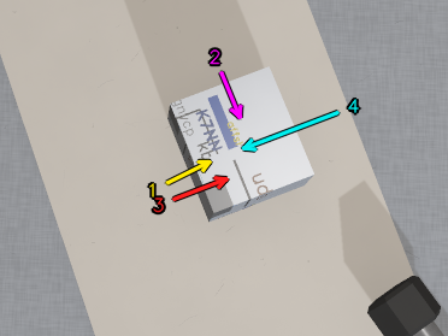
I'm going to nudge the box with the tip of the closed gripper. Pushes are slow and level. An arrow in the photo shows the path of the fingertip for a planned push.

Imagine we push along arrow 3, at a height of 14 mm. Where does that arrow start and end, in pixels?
From (174, 199) to (226, 179)

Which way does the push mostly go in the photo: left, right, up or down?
right

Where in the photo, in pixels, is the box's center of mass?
(238, 145)

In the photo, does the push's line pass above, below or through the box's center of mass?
Below it

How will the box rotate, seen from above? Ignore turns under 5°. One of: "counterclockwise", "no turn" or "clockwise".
counterclockwise
